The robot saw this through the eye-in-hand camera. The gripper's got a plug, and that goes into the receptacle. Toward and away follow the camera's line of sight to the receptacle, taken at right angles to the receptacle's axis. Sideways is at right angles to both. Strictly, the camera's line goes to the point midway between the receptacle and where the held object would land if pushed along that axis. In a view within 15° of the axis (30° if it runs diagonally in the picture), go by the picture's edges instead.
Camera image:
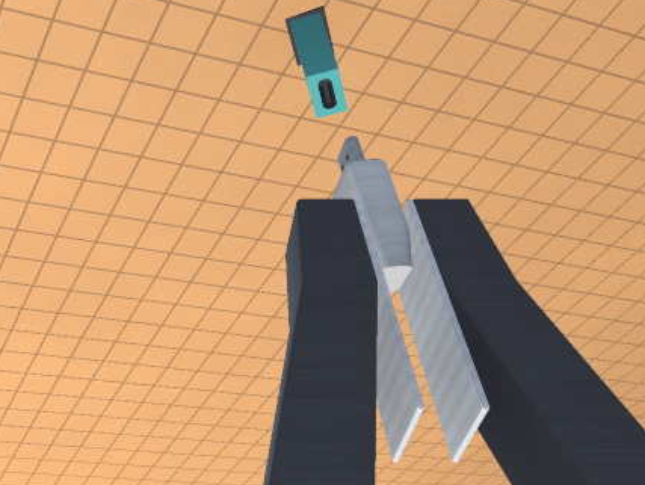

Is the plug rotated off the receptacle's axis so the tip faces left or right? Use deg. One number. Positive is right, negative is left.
-0.4
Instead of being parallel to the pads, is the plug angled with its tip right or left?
Left
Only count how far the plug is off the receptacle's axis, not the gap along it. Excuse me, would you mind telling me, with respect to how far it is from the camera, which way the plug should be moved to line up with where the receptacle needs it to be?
Farther from the camera
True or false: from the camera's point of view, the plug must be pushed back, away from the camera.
True
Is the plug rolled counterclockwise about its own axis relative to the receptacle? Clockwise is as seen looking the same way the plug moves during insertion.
No
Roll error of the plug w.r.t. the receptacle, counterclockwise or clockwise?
Clockwise
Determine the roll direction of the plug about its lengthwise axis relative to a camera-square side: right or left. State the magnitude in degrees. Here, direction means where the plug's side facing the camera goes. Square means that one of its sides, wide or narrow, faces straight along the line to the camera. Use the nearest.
22.6 degrees right
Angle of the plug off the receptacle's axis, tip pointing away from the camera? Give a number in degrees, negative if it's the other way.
-9.7
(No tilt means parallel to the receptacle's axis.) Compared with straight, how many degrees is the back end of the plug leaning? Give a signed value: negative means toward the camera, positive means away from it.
+9.7°
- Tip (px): (347, 147)
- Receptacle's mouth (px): (327, 94)
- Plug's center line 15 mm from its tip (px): (369, 218)
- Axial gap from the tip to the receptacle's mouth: 16.4 mm
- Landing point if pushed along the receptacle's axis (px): (328, 88)
